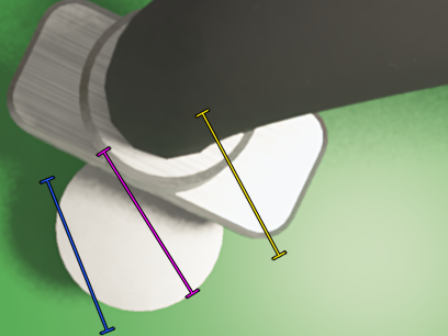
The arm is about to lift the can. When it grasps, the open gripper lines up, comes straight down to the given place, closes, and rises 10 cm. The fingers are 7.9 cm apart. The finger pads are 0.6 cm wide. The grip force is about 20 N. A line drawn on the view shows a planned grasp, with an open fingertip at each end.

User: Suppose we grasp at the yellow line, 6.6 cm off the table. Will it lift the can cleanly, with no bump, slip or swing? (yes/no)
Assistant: no
